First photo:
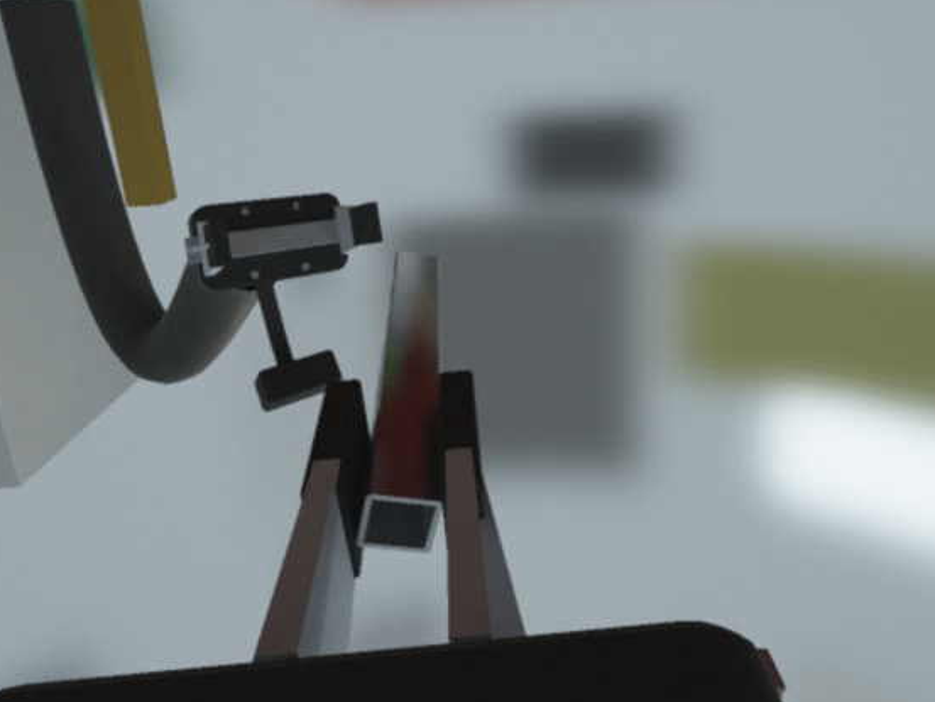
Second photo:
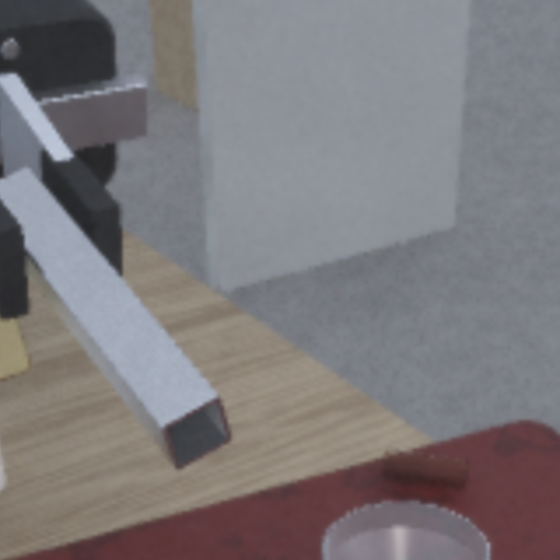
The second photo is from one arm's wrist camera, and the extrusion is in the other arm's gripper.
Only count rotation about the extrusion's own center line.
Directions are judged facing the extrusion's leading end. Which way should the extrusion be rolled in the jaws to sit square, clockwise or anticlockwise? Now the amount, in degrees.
15.8° clockwise
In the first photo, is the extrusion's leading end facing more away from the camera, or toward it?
Away
